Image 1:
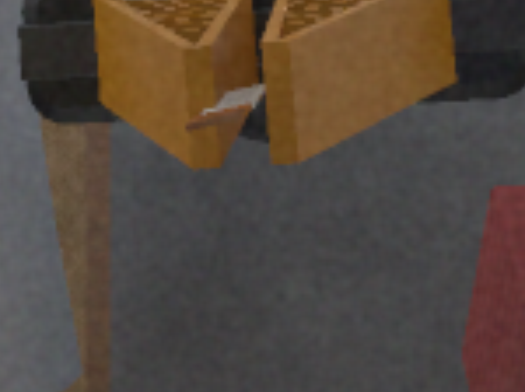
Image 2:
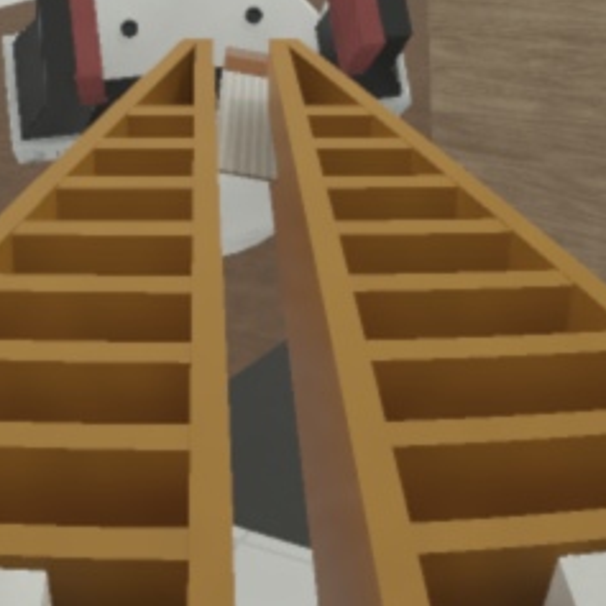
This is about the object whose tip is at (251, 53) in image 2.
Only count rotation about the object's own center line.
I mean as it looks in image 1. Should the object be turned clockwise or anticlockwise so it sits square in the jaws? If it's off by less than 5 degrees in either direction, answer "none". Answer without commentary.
clockwise

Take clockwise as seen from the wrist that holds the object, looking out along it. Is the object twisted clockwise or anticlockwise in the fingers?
clockwise

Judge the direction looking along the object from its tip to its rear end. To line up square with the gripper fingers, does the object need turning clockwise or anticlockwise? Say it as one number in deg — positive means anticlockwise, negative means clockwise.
-10
